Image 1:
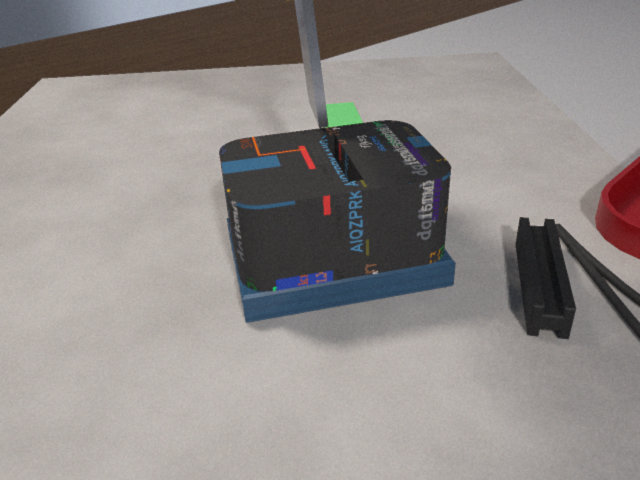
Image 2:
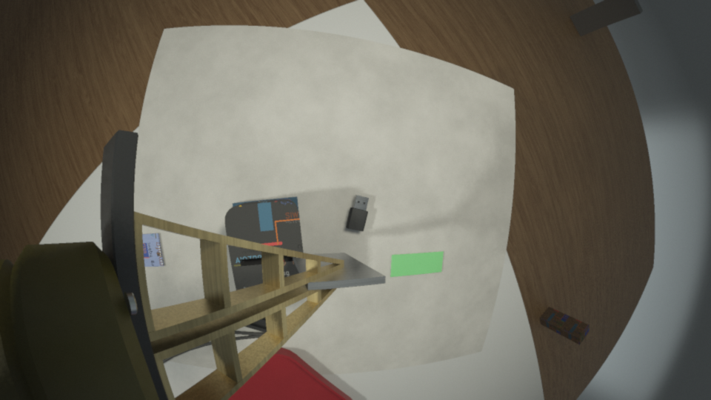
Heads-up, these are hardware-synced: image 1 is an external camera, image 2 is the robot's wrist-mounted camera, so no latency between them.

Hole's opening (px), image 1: (340, 156)
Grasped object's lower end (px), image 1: (318, 113)
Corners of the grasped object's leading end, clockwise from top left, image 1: (308, 102), (317, 100), (328, 126), (319, 128)
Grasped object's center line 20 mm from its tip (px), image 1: (311, 64)
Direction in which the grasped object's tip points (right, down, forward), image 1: [0.13, 0.87, 0.47]
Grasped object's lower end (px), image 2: (319, 256)
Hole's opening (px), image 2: (266, 260)
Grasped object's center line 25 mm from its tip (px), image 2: (326, 263)
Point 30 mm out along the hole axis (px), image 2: (262, 273)
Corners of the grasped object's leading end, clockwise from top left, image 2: (292, 254), (344, 252), (344, 257), (292, 259)
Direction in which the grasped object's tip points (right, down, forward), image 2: [-0.29, 0.00, 0.96]
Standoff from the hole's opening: 0.002 m
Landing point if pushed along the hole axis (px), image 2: (318, 255)
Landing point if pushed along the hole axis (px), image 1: (318, 117)
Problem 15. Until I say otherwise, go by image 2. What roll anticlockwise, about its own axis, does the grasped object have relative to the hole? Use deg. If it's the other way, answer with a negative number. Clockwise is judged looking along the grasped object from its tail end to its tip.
-6
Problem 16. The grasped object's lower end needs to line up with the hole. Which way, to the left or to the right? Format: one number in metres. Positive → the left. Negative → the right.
+0.039
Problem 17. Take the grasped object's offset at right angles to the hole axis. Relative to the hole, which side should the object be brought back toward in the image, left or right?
Left
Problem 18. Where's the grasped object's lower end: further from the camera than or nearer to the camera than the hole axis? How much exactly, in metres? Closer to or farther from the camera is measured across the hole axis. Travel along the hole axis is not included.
0.003 m nearer
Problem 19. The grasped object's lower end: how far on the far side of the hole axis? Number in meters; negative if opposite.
-0.003
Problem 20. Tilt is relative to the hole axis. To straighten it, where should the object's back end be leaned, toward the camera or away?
It should be leaned away from the camera.
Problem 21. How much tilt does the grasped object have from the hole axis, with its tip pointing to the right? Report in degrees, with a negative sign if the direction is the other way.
-5
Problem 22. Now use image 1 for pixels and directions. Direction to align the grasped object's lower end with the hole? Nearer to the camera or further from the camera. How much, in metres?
0.038 m nearer
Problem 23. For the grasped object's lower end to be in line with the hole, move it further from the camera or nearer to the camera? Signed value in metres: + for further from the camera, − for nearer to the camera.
-0.038
